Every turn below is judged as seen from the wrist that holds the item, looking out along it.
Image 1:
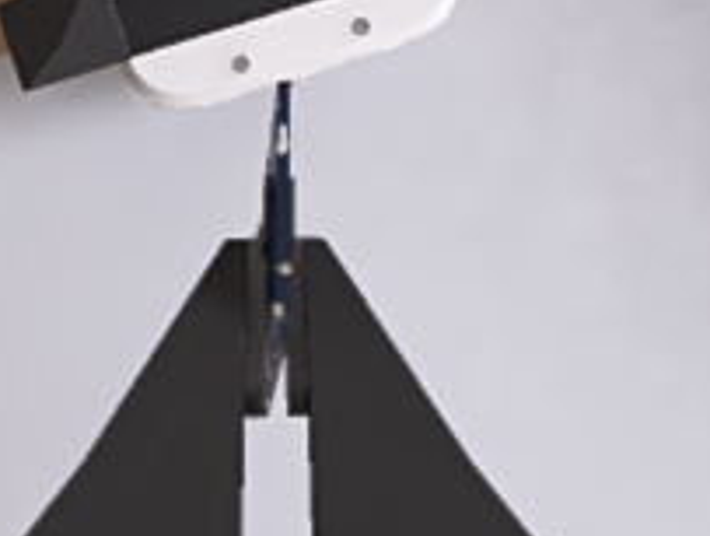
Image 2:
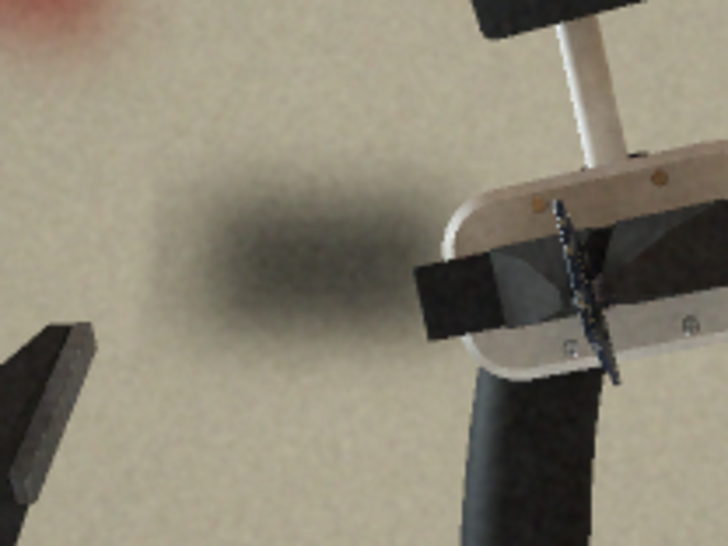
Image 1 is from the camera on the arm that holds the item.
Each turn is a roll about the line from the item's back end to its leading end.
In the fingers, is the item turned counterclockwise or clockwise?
Clockwise

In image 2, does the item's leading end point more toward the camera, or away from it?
Toward
